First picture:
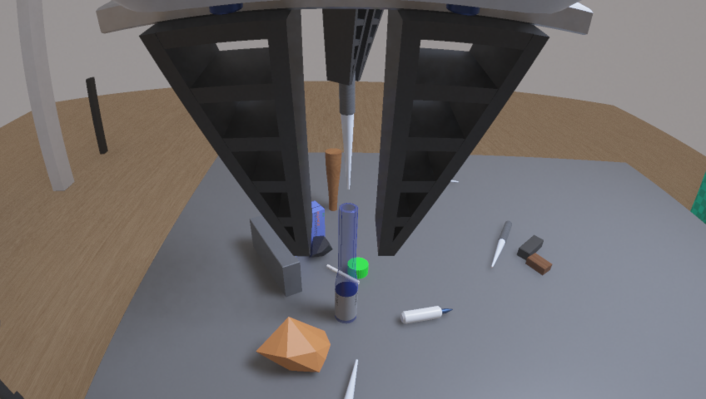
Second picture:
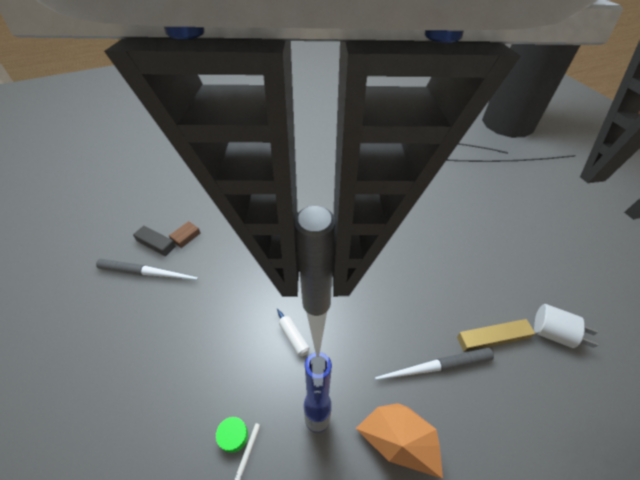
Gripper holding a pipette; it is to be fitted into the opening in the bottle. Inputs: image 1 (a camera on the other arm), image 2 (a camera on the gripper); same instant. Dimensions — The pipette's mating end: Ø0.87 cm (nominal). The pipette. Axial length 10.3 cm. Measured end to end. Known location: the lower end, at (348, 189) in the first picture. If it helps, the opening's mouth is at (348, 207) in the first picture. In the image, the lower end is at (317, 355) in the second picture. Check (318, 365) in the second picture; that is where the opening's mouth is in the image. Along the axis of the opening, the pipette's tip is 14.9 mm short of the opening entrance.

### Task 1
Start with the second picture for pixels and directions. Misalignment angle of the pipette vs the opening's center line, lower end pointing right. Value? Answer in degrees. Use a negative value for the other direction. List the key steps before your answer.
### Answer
Lower end at (317, 355)
50 mm back along its center line: (316, 309)
If it were straight, that would be at (318, 304)
The difference has a component of 1.4 px left
At about 2.66 px/mm, that's 1.4 / 2.66 = 0.5 mm
Its upper end leans asin(0.5 / 50) = 1° that way, so its lower end points right
=> +1
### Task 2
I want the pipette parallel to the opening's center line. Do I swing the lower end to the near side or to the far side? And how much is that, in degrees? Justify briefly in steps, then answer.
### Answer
If it were straight, the pipette would be seen about 21° from end-on
It's seen about 19° from end-on
Its upper end leans 21 - 19 = 2° to the near side, so its lower end points to the far side
=> Near side, 2°
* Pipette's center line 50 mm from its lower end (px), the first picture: (347, 120)
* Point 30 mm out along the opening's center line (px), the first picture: (349, 170)
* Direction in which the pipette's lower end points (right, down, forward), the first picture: [0.01, 0.89, 0.46]
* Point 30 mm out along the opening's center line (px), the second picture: (318, 341)
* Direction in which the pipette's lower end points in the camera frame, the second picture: [-0.01, 0.59, 0.80]
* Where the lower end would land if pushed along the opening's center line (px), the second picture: (317, 366)
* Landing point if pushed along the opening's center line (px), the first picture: (347, 207)
